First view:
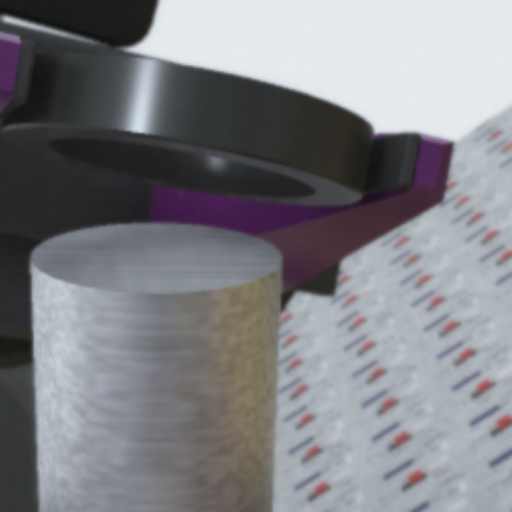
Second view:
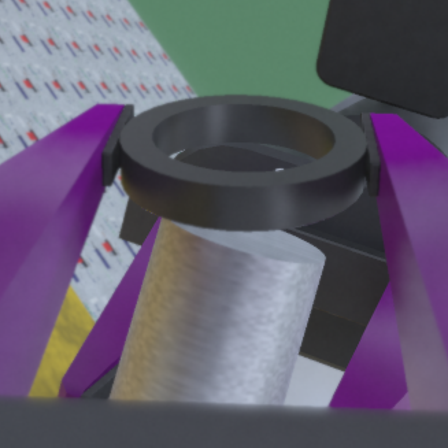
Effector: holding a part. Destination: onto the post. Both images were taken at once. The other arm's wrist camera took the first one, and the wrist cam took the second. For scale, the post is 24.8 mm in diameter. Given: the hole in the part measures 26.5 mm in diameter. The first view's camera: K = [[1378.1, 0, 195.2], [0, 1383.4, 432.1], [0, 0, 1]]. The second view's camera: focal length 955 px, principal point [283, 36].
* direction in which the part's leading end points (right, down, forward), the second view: [-0.04, 0.96, 0.27]
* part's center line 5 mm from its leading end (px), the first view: [190, 118]
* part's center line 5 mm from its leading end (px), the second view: [243, 144]
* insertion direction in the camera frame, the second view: [-0.28, 0.96, -0.02]
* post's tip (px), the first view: [156, 255]
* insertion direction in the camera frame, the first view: [-0.01, 0.92, 0.39]
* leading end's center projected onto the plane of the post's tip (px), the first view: [180, 251]

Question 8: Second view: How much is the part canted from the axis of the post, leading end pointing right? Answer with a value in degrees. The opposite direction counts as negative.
13

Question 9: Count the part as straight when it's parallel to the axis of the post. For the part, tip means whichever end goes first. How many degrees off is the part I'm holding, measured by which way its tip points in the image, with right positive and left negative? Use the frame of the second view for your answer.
13°
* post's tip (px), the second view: [244, 233]
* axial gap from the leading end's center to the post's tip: 8.2 mm
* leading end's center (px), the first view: [181, 169]

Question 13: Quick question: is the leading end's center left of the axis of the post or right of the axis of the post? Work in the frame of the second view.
left
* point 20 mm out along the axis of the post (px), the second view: [282, 103]
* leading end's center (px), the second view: [243, 176]
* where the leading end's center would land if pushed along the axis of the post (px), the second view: [227, 230]

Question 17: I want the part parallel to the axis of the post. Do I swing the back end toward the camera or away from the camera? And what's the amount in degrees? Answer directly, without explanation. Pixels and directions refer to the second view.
17 deg away

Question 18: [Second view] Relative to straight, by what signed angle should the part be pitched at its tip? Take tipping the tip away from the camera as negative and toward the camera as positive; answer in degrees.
+17°
